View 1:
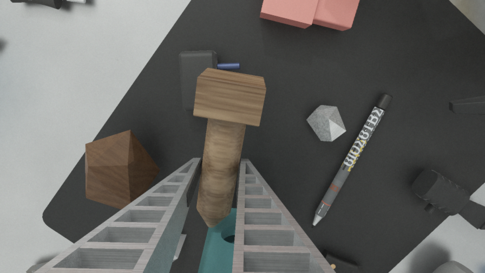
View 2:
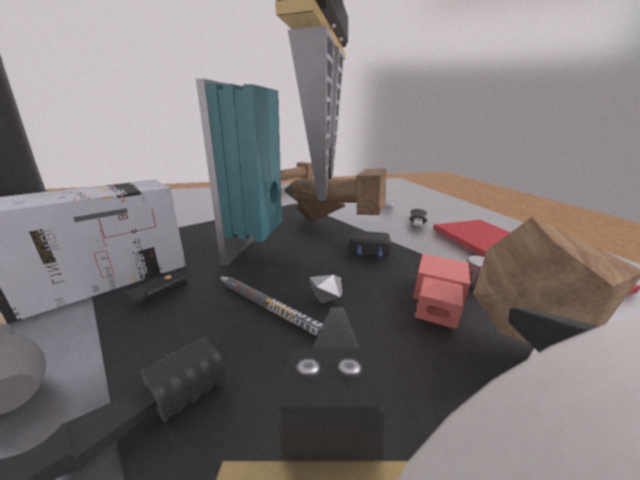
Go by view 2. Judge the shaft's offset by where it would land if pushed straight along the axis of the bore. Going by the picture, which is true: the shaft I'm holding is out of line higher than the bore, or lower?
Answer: higher
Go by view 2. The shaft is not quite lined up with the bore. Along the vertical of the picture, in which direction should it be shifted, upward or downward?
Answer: Downward
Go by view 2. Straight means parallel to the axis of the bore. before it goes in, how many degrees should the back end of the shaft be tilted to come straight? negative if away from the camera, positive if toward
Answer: -10°
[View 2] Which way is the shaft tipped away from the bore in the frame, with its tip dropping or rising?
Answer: dropping
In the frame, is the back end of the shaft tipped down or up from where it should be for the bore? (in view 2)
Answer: up
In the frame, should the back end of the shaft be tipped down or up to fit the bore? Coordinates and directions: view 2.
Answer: down
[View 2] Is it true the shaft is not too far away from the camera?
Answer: No
